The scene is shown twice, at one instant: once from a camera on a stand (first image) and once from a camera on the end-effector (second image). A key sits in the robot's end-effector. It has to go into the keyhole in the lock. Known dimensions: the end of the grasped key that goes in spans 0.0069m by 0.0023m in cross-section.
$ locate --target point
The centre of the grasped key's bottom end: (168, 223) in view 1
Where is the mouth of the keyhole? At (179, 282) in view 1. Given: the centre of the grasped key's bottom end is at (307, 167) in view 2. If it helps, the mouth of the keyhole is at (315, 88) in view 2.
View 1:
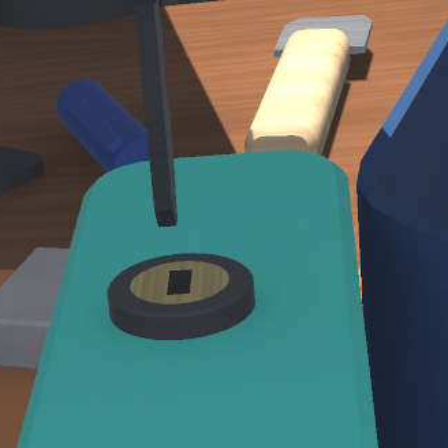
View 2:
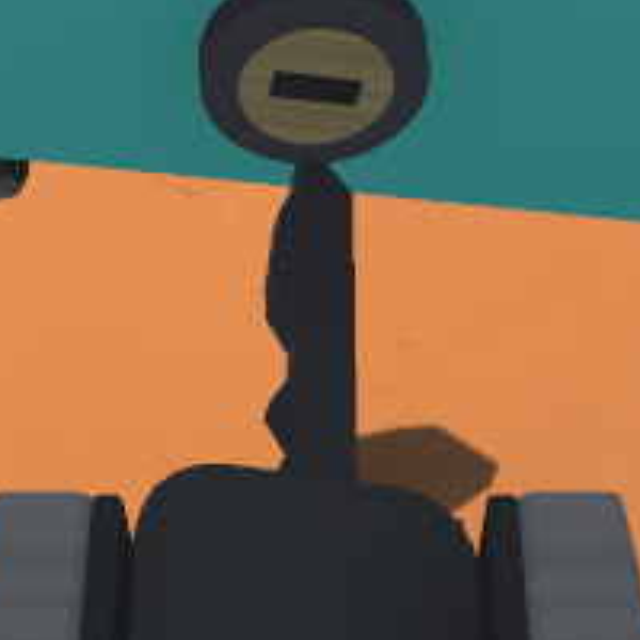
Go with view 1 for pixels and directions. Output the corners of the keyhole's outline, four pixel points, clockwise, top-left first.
(169, 270), (192, 269), (189, 293), (166, 295)
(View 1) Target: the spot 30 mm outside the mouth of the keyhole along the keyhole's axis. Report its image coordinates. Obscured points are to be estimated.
(156, 60)
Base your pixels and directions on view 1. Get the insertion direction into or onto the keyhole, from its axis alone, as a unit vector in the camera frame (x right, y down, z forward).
[0.13, 0.89, 0.43]
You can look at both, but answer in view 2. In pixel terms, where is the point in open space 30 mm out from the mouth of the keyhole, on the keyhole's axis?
(343, 394)
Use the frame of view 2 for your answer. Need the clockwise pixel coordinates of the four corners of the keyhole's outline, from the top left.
(274, 69), (364, 80), (355, 106), (267, 96)
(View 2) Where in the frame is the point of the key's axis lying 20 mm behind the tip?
(306, 373)
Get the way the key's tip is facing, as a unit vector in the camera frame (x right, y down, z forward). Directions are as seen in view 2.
[0.00, -0.88, 0.47]
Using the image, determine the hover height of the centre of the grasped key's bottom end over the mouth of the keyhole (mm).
7.9 mm
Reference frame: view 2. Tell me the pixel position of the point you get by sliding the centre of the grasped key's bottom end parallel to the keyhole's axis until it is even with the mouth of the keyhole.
(301, 94)
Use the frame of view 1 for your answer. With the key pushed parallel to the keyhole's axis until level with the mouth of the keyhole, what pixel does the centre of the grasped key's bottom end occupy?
(173, 279)
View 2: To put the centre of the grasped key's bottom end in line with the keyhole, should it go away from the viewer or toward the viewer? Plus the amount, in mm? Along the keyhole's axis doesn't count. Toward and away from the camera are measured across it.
toward, 0.5 mm
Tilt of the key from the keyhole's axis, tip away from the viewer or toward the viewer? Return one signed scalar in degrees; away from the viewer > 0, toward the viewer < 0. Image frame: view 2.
1.3
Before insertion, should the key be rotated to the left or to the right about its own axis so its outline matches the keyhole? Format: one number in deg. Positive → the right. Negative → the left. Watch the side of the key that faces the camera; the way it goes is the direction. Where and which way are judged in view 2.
-1.6
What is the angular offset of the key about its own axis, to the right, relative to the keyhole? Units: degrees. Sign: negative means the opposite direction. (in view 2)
1.6
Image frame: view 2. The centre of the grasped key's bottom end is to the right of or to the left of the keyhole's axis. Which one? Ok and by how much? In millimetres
left, 1.2 mm
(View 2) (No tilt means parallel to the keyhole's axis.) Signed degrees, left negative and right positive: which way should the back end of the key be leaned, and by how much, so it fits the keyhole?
+3.8°
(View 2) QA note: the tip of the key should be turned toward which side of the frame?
Left
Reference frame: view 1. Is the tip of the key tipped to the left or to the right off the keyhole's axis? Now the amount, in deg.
left, 0.5°
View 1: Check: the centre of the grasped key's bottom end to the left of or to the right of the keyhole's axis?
left
